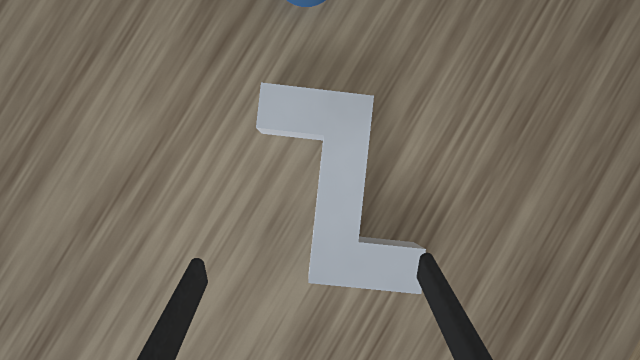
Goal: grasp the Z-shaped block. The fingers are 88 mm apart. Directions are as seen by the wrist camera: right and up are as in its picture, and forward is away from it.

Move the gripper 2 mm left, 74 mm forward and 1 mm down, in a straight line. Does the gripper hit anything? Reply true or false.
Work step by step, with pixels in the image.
Path of the gripper's tip: [313, 269] to [312, 237]
Height above the table: 75 mm to 1 mm
After 52 mm, a finger hits the Z-shaped block at [390, 253].
Answer: true

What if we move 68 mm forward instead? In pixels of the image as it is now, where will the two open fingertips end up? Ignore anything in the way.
[246, 239] and [383, 236]

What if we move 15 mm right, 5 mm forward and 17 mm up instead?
[246, 228] and [449, 224]

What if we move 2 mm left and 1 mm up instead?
[201, 270] and [412, 265]

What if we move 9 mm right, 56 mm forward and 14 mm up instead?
[256, 219] and [402, 217]
